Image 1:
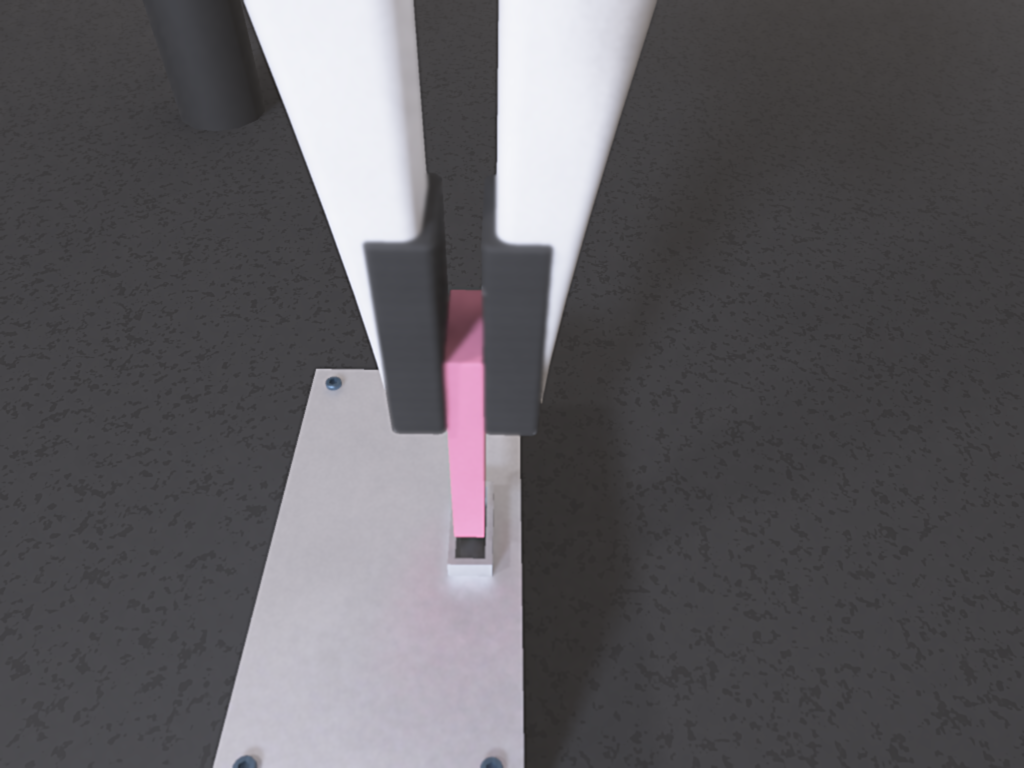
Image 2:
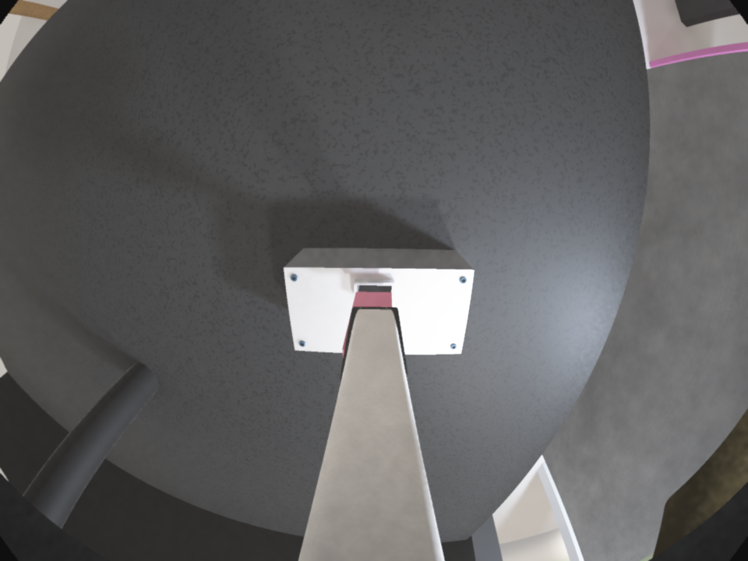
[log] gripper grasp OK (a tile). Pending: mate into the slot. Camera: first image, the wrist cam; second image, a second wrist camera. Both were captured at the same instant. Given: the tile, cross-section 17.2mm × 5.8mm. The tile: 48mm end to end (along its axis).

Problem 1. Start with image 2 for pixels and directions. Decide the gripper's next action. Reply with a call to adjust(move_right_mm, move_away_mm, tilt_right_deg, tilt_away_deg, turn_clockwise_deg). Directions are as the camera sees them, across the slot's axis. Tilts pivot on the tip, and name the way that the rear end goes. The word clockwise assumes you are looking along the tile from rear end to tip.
adjust(0.0, 0.0, 0, 0, 0)
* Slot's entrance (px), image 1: (471, 521)
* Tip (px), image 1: (470, 500)
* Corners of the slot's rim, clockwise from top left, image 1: (458, 486), (487, 486), (485, 558), (454, 558)
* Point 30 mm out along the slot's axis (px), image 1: (468, 431)
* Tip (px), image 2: (373, 297)
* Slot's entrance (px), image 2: (374, 291)
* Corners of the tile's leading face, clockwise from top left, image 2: (355, 291), (391, 292), (391, 303), (356, 302)
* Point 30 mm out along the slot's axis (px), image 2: (371, 319)
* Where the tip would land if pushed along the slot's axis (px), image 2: (374, 291)
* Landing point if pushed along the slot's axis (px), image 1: (471, 521)
